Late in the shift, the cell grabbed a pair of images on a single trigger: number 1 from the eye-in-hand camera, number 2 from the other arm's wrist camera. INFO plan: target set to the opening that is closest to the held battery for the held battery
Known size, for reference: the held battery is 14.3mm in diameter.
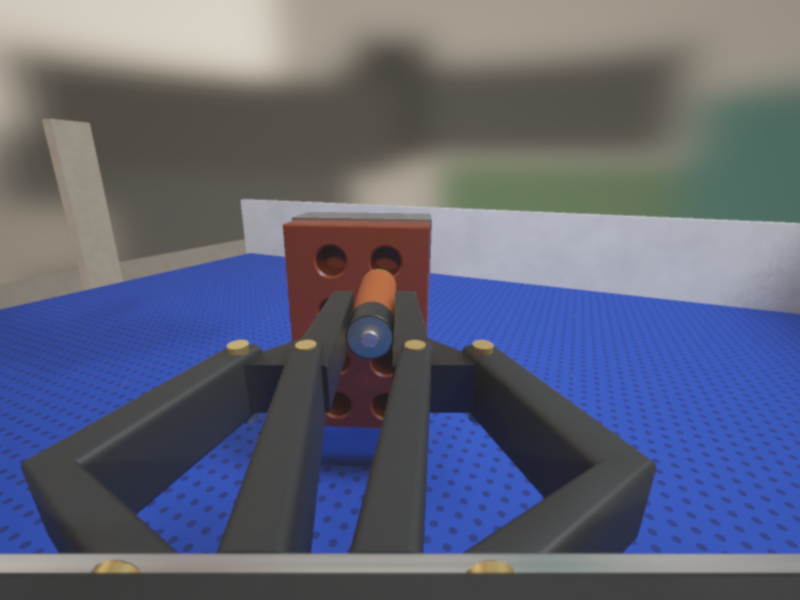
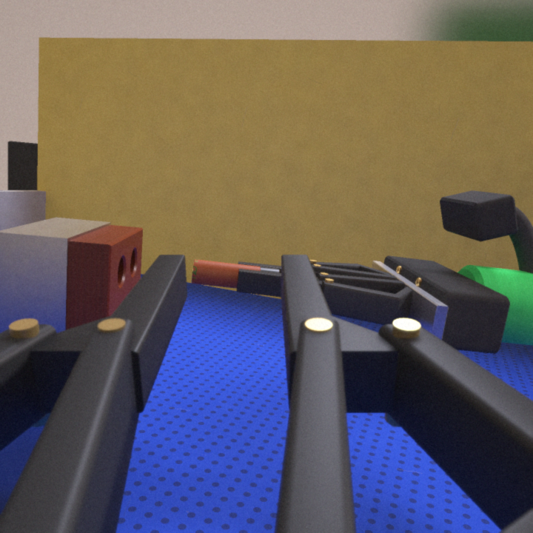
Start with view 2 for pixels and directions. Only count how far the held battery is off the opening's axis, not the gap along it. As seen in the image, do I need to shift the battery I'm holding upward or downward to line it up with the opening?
upward
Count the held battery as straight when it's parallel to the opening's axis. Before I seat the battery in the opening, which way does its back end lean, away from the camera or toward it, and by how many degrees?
Away from the camera, by 3.1 degrees.
